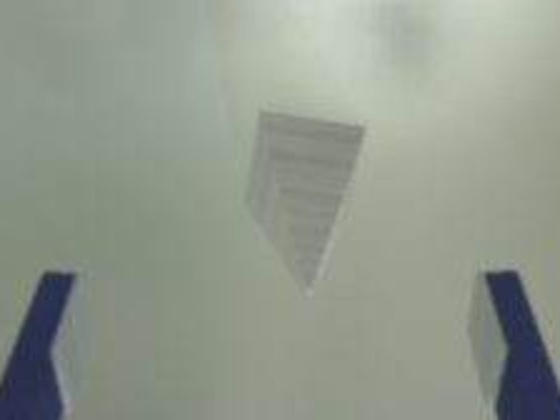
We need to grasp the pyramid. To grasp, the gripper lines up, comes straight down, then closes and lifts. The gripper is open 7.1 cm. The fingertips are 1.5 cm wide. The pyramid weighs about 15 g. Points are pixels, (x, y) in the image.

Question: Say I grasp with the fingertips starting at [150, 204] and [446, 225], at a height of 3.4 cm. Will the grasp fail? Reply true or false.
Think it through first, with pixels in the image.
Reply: Way in: clear.
The fingers overlap it by 2.1 cm from their tips.
Width at the pads: 1.1 cm
Once gripped, the pads press on it about 15° from head-on.
Weight: about 15 g
Center of mass: [304, 193], 0.2 cm horizontally from the middle of where it's gripped
The pads can hold that.
Answer: false
